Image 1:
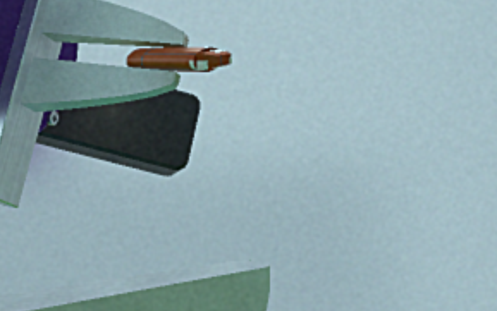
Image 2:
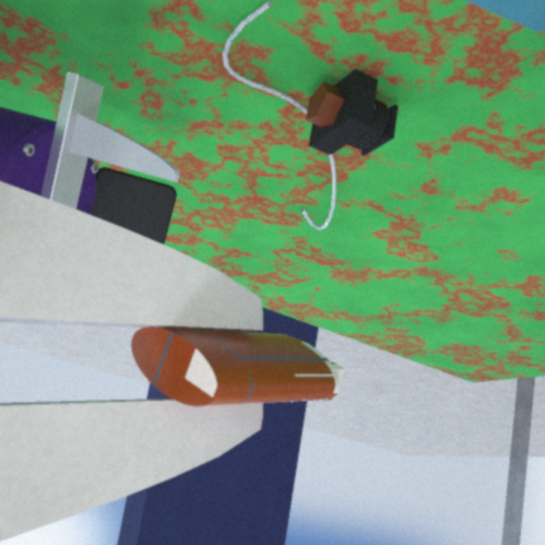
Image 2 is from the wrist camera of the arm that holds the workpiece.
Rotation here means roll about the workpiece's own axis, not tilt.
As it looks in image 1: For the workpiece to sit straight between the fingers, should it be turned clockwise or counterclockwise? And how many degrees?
27° clockwise
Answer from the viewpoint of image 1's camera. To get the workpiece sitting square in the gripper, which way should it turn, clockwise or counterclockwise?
Clockwise
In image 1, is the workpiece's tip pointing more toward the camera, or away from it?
Toward
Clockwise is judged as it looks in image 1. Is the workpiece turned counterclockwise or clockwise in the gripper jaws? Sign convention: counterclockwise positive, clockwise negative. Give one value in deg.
+27
